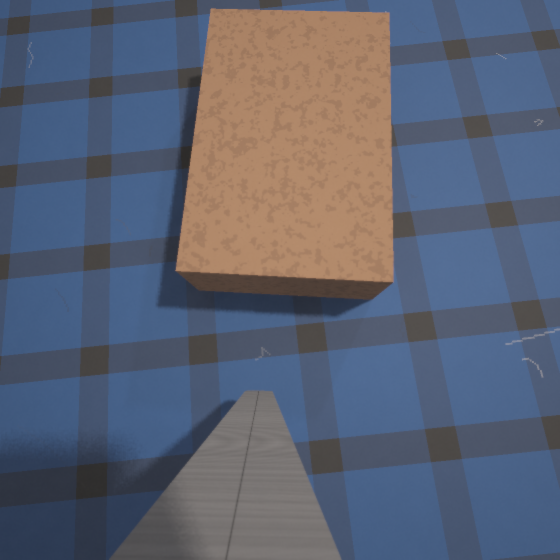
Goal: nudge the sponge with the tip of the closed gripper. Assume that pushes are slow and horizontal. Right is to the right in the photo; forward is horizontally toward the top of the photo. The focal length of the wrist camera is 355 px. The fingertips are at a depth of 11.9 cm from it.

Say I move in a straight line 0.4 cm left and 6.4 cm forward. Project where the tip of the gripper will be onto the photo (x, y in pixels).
[252, 219]

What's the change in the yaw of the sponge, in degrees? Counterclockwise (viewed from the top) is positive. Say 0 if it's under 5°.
-6
